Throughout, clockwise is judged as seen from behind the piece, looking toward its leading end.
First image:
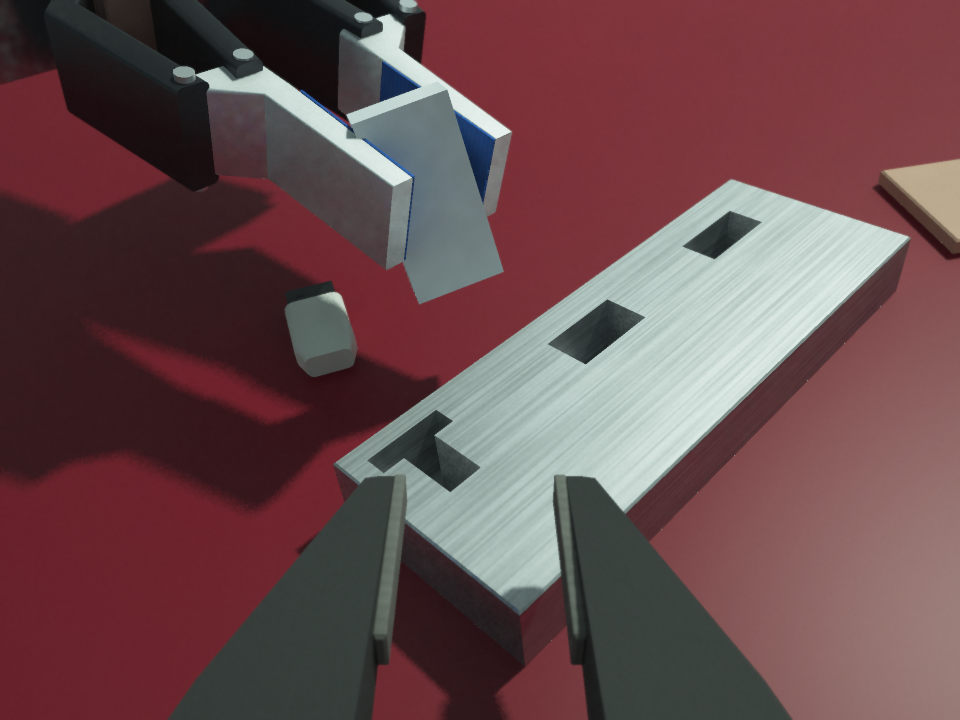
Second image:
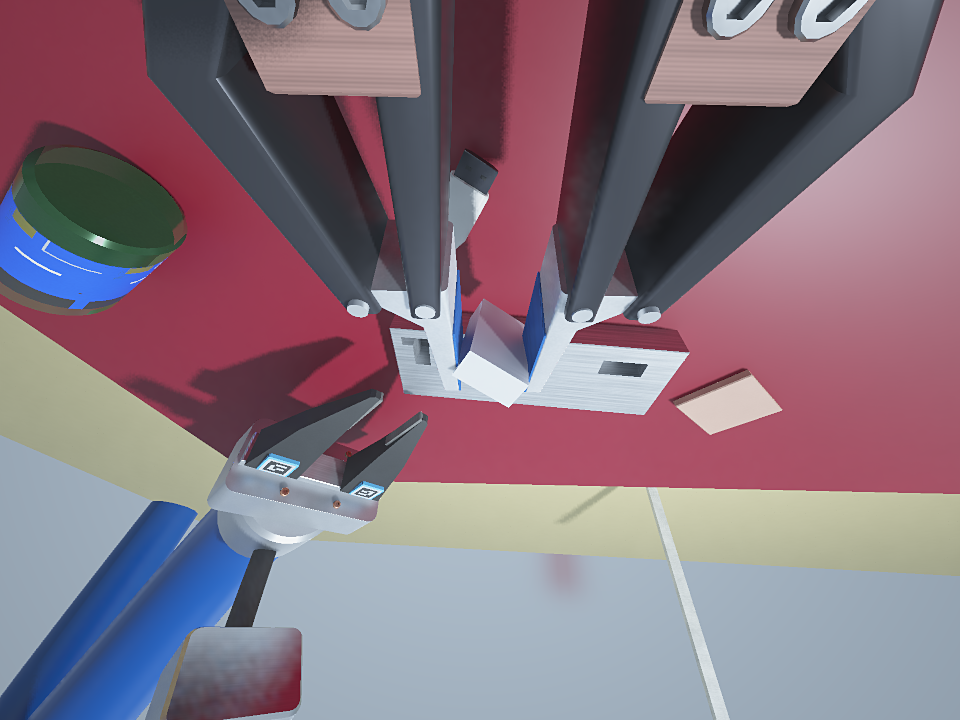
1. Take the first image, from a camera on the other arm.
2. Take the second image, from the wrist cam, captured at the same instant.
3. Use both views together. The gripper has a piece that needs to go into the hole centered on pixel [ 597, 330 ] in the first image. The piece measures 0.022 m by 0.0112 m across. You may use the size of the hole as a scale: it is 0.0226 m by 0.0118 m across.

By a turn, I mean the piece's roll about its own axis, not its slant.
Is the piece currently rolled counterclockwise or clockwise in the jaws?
clockwise
